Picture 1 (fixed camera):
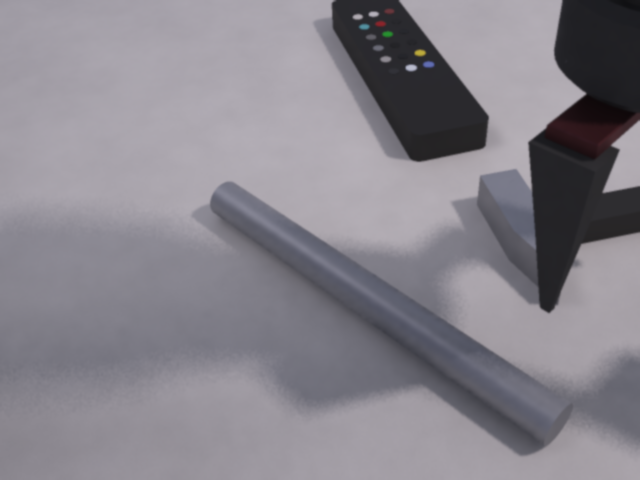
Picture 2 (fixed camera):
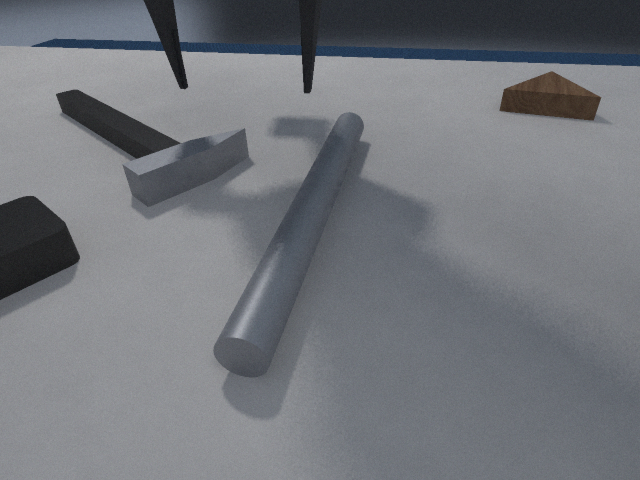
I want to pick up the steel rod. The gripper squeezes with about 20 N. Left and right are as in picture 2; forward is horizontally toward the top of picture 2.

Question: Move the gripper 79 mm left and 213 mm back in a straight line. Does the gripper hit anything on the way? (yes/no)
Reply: no
